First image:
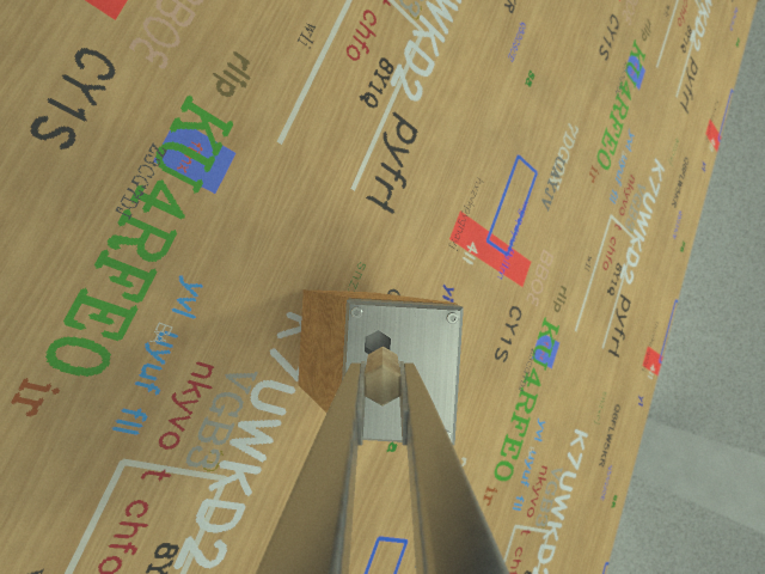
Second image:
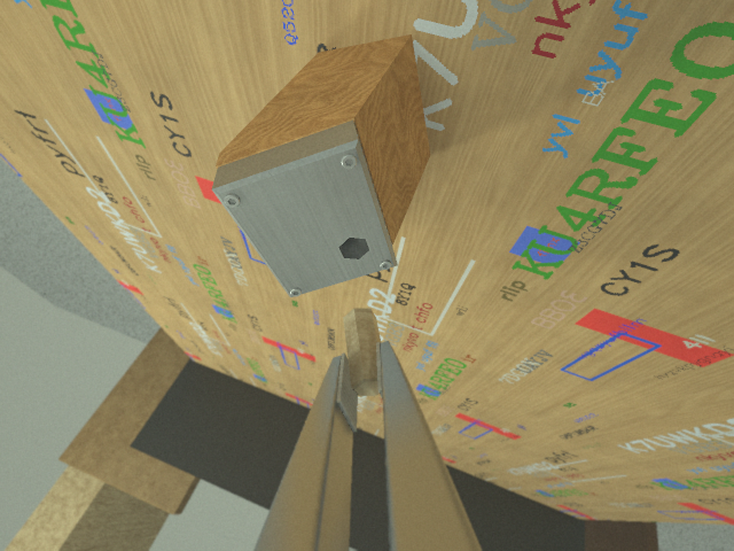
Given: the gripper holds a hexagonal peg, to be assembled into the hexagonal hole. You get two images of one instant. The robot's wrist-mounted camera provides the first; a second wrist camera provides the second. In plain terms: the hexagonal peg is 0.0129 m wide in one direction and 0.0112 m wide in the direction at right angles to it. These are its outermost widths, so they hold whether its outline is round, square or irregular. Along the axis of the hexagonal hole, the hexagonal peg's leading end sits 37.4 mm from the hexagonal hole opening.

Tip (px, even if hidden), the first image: (382, 362)
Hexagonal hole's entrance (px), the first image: (377, 345)
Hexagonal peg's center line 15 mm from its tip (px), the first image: (382, 373)
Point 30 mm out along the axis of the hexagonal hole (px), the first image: (376, 358)
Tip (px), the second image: (359, 316)
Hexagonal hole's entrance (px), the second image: (354, 248)
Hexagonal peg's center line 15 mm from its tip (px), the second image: (365, 350)
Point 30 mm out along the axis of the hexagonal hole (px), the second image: (363, 299)
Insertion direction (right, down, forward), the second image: [-0.14, -0.72, 0.68]
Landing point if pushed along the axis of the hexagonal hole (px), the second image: (349, 250)
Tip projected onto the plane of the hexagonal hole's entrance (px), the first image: (382, 345)
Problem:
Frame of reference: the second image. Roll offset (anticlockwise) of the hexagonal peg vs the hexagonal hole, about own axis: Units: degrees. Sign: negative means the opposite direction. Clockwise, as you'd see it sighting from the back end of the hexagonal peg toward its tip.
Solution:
3
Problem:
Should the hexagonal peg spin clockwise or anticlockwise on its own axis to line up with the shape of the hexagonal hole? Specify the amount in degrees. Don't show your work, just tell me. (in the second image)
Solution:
Clockwise, 3°
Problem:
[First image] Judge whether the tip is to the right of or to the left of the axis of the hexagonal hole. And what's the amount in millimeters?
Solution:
Right, 2 mm
